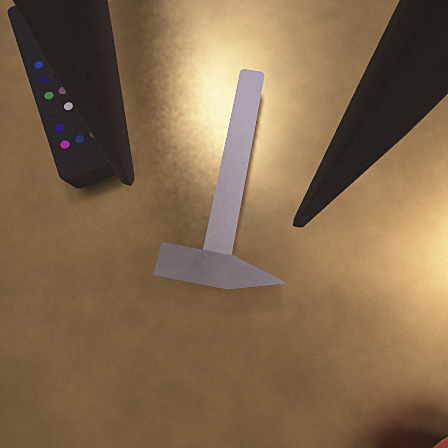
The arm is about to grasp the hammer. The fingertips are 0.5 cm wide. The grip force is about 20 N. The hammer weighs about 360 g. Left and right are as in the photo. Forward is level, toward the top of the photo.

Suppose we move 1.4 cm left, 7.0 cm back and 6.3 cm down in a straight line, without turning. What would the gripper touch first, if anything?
Nothing
